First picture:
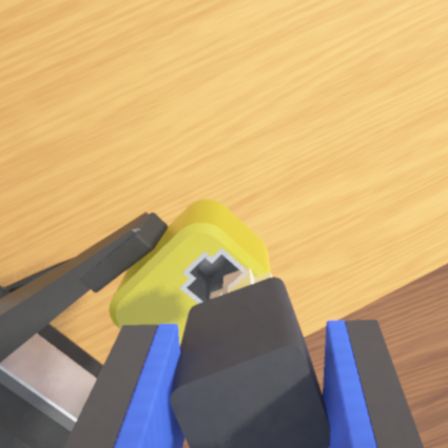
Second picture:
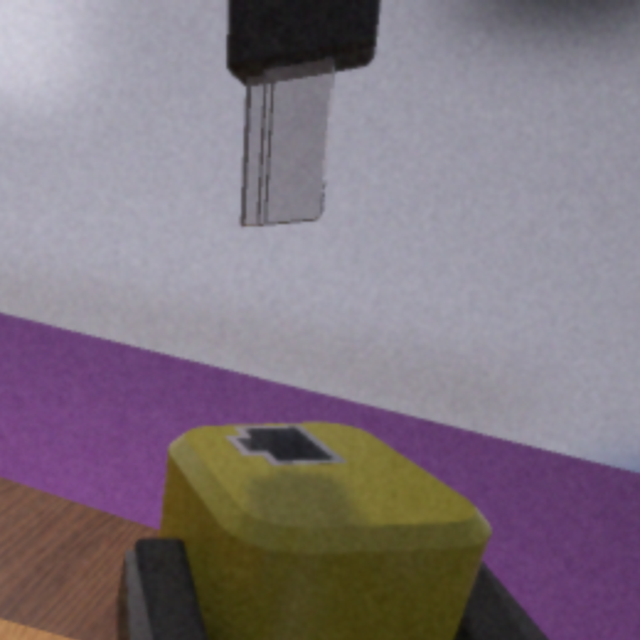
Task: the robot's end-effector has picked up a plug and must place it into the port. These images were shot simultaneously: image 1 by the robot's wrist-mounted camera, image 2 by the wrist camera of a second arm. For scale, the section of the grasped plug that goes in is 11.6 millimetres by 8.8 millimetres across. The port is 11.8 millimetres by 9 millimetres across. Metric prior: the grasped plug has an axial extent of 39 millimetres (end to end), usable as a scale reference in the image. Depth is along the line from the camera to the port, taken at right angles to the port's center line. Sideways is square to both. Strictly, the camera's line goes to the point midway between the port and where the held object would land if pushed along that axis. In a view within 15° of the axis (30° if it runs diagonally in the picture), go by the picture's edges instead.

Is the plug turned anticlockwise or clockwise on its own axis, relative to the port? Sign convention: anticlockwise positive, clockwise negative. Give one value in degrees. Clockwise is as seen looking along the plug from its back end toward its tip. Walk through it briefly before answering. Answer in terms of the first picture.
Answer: Across its tip, its midline runs from [217, 308] to [275, 286]
Matched to the port, that would run from [224, 318] to [268, 275]
So it's rolled about 26° clockwise
Answer: -26

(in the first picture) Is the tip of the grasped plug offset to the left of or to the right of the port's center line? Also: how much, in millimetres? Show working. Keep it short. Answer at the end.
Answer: Tip at [246, 297], port at [214, 280]
Gap along the axis ≈ 23.8 mm
Pushed straight in, it lands at [245, 251]
Its miss has a component of 29.2 px to the right
Scale that way ≈ 4.32 px/mm
Offset = 29.2 / 4.32 = 6.8 mm
Answer: Right, 6.8 mm

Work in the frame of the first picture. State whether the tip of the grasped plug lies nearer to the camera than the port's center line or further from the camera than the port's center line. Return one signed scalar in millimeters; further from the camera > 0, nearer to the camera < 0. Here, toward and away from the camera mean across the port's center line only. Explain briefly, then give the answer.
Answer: The first picture: tip at [246, 297], port at [214, 280]
The second picture: tip at [291, 221], port at [286, 443]
Let g be the gap along the axis, d the offset away from the first picture's camera, and s the offset to the right in the first picture
s ≈ 6.8 mm
In the first picture it looks 2.7 mm out along the axis: 0.42 g + 0.91 d - 0.06 s = 2.7
In the second picture it looks 25.5 mm out along the axis: 0.95 g - 0.12 d + 0.29 s = 25.5
Solving: g = 23.8 mm, d = -7.6 mm
Answer: -7.6

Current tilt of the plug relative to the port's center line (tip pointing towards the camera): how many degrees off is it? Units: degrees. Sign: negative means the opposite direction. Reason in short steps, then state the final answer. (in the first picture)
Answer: Tip at [246, 297]
30 mm back along its center line: [251, 377]
If it were straight, that would be at [250, 401]
The difference has a component of 23.3 px nearer to the camera
At about 6.61 px/mm, that's 23.3 / 6.61 = 3.5 mm
Its back end leans asin(3.5 / 30) = 7° that way, so its tip points further from the camera
Answer: -7
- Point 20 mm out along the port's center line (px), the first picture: [210, 322]
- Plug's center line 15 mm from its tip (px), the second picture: [301, 69]
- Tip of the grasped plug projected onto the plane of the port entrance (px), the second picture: [257, 418]

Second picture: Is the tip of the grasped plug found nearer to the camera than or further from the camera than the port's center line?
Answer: Further

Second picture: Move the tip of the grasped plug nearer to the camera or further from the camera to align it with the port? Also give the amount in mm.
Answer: Nearer, 9.3 mm

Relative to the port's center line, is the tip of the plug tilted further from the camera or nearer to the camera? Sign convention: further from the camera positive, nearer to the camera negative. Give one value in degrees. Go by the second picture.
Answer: -3

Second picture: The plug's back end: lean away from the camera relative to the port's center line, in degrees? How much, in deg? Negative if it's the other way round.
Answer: 3
